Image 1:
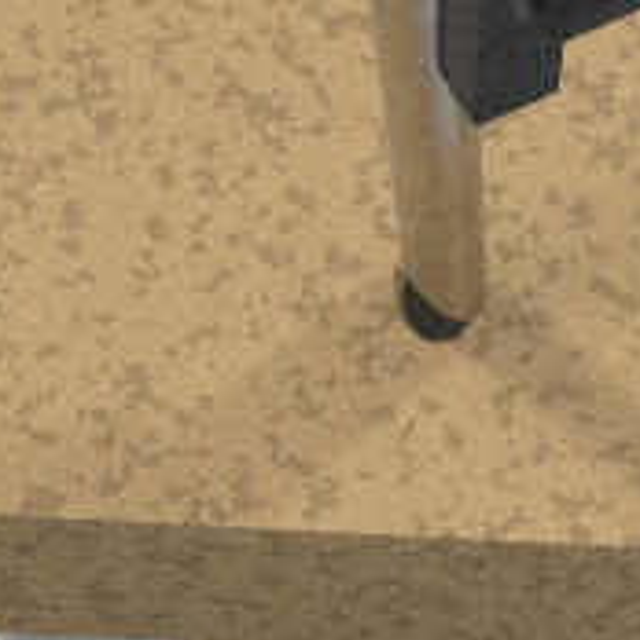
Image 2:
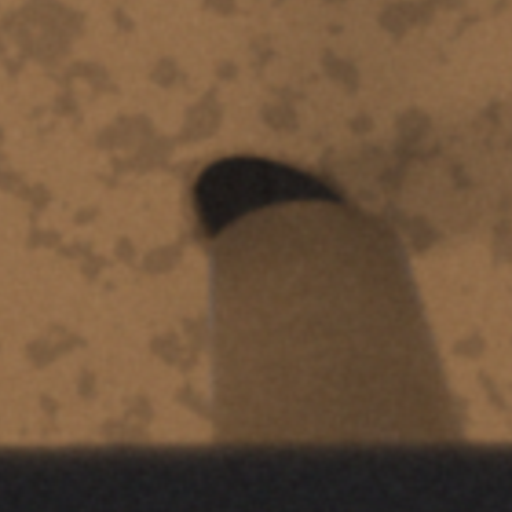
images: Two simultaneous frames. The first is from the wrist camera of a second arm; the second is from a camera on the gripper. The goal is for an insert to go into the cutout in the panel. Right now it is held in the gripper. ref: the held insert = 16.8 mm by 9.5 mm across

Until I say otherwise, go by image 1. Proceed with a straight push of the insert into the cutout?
Not yet. Swing the insert's tail end 10 degrees further from the camera, pivoting on its leading end. Turn it 32 degrees clockwise, as seen from its tail end. Shift the insert 3.0 mm further from the camera. Then guide it straight in.

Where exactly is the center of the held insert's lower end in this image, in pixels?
[443, 266]

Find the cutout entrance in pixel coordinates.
[440, 282]

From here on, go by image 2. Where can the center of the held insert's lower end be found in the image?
[306, 255]

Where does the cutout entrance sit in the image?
[282, 230]

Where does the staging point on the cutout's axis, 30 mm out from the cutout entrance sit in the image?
[241, 292]

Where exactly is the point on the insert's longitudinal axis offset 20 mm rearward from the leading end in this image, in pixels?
[318, 323]

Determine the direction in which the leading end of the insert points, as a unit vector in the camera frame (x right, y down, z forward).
[-0.12, -0.25, 0.96]

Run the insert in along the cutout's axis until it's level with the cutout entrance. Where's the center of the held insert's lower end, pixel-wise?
[315, 240]

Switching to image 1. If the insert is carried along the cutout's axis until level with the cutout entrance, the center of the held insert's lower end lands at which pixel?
[444, 300]

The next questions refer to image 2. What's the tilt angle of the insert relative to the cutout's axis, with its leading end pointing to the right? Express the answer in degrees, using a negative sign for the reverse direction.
-8
